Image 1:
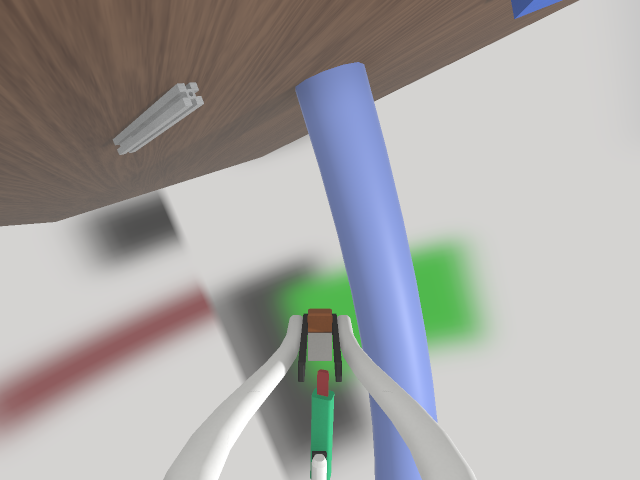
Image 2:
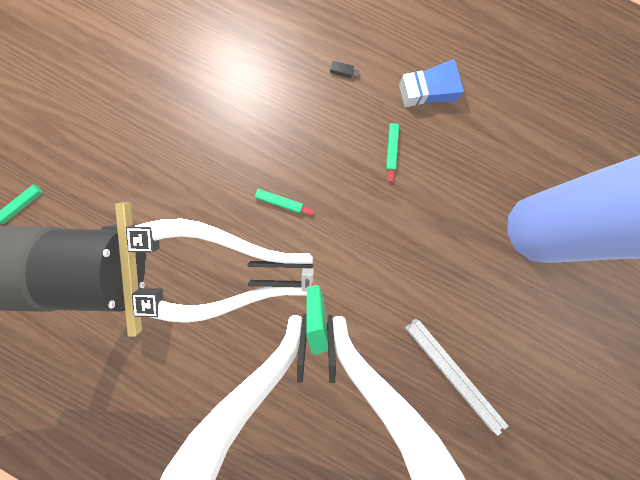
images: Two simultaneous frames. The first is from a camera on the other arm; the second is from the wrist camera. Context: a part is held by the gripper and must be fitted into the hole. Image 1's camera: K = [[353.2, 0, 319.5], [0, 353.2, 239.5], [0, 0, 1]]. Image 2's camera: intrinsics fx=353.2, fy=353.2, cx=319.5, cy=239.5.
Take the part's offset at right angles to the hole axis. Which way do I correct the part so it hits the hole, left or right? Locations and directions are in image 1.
left

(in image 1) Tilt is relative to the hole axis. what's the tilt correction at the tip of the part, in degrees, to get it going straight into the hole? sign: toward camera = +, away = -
-2°

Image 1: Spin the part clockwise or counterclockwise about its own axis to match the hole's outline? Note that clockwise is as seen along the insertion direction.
Clockwise

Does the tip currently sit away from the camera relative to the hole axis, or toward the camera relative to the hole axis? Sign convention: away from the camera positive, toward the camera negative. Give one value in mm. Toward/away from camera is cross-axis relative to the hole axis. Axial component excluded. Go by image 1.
+4.9

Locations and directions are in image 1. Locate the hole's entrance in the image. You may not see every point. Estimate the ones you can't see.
(319, 357)

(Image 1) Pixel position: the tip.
(323, 371)

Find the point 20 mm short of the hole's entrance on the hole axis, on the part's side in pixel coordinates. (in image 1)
(319, 393)

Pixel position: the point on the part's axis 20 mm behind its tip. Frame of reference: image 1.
(322, 404)

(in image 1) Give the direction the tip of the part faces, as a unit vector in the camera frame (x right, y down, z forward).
[0.02, -0.97, -0.26]

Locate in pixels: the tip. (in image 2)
(314, 286)

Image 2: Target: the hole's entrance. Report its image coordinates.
(307, 283)

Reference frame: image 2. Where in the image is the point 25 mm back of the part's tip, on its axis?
(315, 302)

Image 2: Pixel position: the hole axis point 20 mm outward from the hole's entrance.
(306, 294)

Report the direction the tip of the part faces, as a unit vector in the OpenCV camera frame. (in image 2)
[-0.03, -0.22, 0.97]

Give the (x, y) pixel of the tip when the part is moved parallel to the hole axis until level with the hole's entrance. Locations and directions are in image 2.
(315, 280)

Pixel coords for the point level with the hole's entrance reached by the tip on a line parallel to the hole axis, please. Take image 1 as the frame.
(323, 351)
